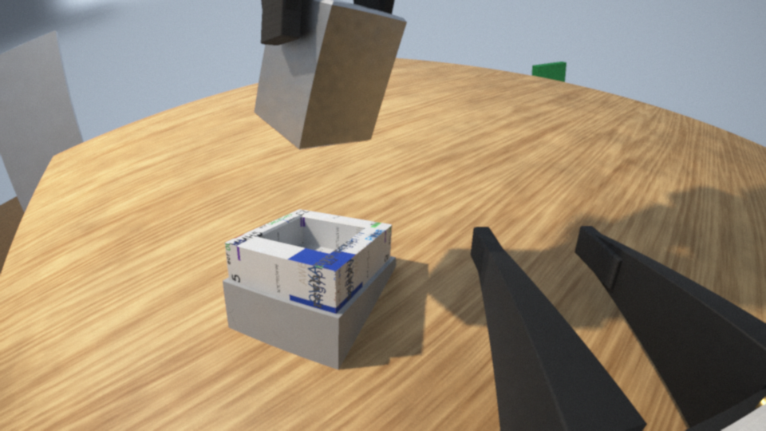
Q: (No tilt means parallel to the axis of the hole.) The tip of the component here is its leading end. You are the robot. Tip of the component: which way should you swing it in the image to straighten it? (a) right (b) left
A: a
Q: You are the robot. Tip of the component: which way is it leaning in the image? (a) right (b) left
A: b
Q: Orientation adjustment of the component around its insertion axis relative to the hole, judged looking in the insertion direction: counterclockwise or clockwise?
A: counterclockwise
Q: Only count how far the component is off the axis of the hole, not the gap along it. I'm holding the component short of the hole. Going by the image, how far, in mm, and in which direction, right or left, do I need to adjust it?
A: 1.0 mm, right
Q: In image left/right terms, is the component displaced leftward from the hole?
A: Yes
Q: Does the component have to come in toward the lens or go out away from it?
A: out
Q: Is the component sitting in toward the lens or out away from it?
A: in
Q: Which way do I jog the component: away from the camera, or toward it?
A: away
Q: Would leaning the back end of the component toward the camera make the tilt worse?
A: Yes
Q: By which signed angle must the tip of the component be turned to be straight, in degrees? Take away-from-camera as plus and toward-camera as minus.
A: -19°
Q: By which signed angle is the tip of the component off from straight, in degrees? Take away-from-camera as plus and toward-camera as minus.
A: +19°
